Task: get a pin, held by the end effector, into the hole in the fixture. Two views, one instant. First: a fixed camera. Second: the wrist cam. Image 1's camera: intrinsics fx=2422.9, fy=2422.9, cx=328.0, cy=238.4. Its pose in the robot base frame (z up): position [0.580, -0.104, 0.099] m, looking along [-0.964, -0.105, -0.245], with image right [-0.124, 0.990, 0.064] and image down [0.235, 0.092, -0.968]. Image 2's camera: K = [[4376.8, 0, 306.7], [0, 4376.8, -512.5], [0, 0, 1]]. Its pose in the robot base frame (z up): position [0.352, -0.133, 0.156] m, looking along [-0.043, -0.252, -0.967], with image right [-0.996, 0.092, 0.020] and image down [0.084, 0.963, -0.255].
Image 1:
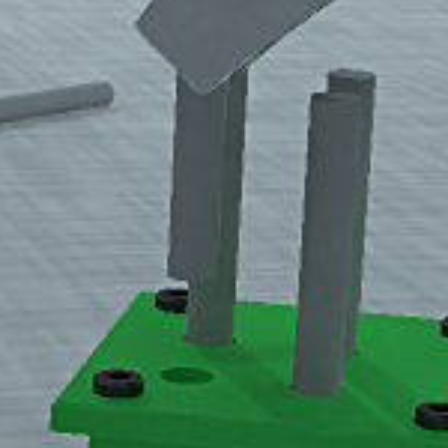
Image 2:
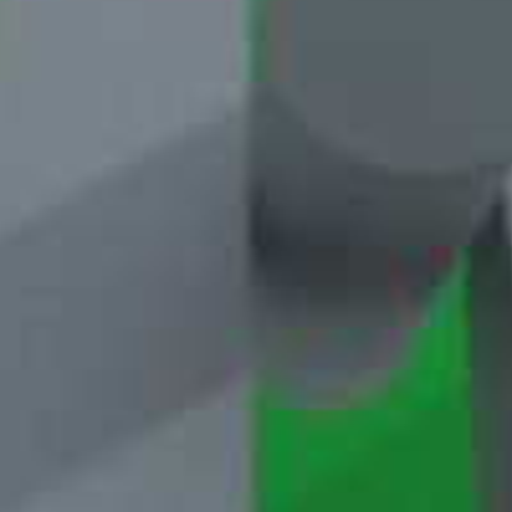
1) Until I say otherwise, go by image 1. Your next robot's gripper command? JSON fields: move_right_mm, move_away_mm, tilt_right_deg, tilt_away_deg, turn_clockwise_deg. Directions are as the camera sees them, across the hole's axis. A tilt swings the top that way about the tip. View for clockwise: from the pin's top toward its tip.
{"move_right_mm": 0.0, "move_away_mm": -0.1, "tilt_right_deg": 0, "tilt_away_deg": 0, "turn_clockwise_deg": 0}
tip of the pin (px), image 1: (192, 275)
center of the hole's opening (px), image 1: (186, 375)
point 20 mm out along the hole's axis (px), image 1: (196, 183)
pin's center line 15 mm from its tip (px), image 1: (199, 129)
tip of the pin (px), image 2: (331, 283)
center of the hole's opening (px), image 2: (320, 311)
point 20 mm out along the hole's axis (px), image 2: (339, 254)
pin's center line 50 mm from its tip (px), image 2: (411, 42)
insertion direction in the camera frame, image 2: [-0.02, 0.25, 0.97]
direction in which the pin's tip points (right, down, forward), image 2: [-0.02, 0.25, 0.97]
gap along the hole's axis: 10.5 mm
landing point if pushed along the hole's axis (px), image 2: (322, 311)
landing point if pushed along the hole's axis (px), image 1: (187, 375)
